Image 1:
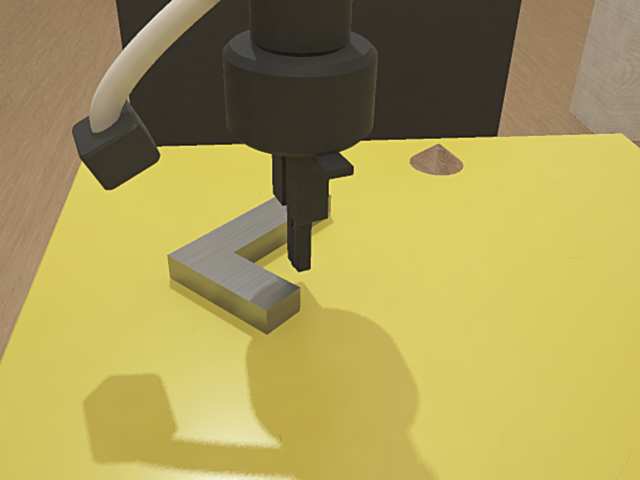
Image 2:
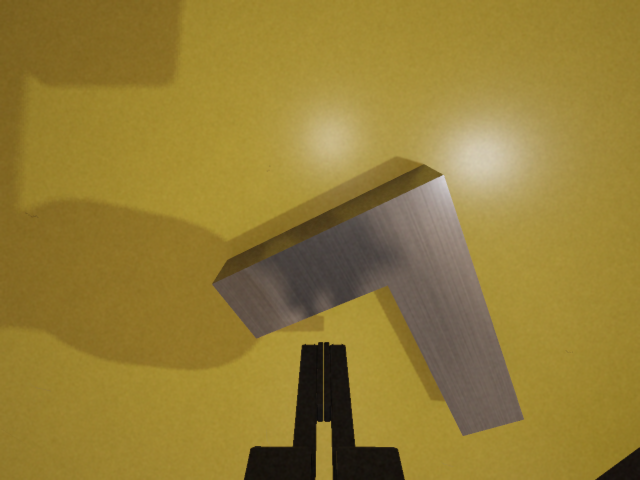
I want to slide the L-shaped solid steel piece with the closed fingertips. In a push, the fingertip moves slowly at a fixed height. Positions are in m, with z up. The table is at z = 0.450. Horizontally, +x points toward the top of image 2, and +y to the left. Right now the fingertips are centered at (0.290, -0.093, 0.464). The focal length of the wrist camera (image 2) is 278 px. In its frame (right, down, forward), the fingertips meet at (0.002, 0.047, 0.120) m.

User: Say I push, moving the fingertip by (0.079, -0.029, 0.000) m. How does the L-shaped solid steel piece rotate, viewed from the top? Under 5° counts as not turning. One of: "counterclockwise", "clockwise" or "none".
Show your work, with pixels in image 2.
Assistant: The push goes from (323, 349) to (416, 163).
In image 2, it goes mostly up.
The center of mass is at (405, 308). Projected to the push's height, it's at (408, 315).
The push's line passes left of the center of mass.
Pushing up, left of the center of mass, turns it clockwise.
Answer: clockwise

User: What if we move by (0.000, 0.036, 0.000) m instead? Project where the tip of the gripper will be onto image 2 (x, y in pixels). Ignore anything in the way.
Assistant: (241, 348)

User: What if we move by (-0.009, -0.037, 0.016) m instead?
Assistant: (416, 399)

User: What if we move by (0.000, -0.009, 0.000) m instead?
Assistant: (343, 349)
